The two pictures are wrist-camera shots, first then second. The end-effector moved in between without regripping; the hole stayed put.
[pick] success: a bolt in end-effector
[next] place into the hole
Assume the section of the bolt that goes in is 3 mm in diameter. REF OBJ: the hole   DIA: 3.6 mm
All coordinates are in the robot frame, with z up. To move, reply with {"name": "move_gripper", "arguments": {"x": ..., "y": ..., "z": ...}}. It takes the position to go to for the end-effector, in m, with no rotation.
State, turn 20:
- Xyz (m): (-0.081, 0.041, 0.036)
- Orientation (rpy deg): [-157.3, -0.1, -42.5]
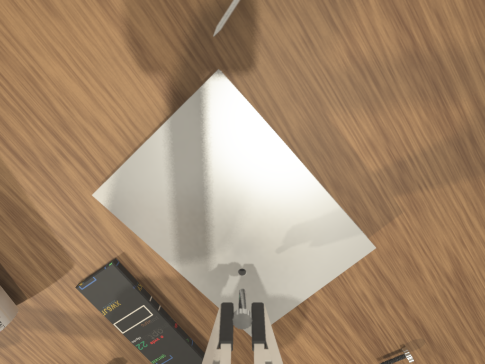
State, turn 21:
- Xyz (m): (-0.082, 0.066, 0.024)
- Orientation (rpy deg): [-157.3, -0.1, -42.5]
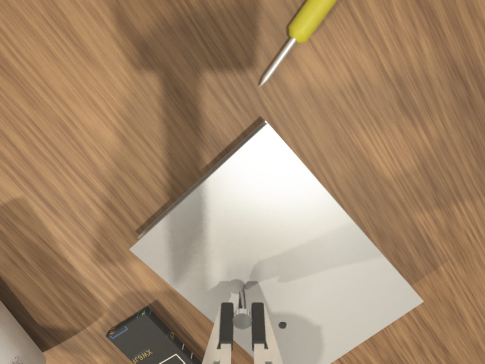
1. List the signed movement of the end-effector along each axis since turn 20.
(-0.001, 0.025, -0.012)
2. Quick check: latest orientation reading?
[-157.3, -0.1, -42.5]
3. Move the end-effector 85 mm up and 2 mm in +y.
{"name": "move_gripper", "arguments": {"x": -0.082, "y": 0.068, "z": 0.109}}
